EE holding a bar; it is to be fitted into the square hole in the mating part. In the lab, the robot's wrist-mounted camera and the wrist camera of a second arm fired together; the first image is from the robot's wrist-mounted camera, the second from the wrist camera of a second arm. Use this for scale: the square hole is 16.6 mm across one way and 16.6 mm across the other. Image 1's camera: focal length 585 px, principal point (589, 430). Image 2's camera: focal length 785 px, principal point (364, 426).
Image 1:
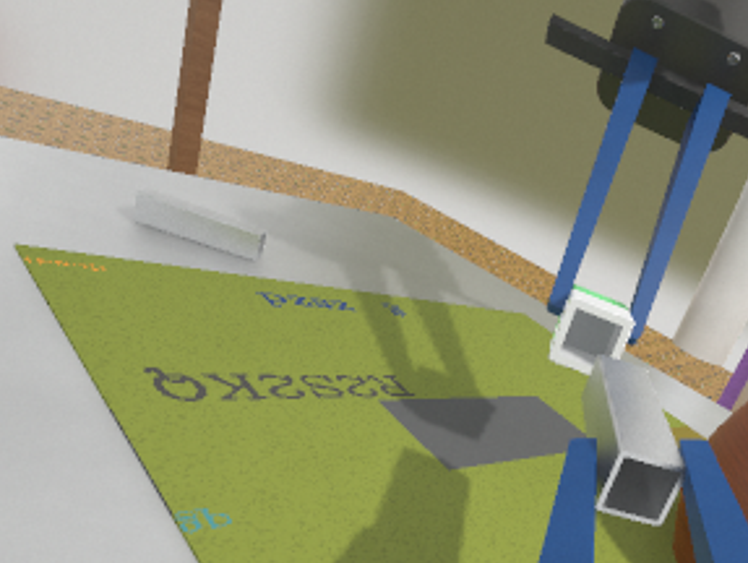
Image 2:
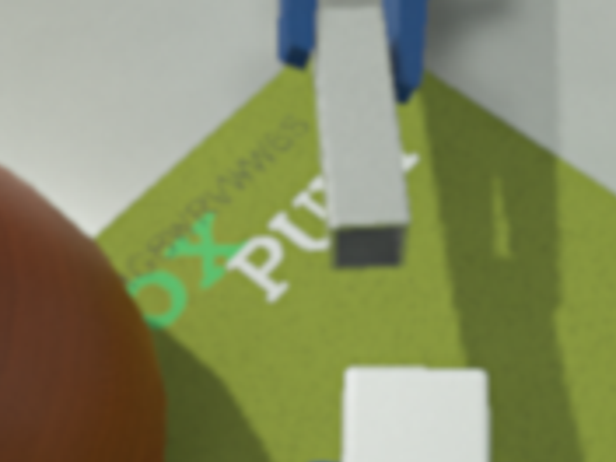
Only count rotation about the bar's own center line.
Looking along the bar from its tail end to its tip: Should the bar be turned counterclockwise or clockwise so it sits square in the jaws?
counterclockwise
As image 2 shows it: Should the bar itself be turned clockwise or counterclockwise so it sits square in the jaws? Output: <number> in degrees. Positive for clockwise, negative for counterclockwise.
21
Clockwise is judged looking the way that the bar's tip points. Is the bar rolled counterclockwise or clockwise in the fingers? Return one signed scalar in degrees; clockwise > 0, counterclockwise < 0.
21
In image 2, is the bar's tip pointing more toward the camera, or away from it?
toward
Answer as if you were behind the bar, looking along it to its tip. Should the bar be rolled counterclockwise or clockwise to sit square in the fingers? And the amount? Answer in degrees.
counterclockwise, 21°
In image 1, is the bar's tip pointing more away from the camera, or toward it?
away
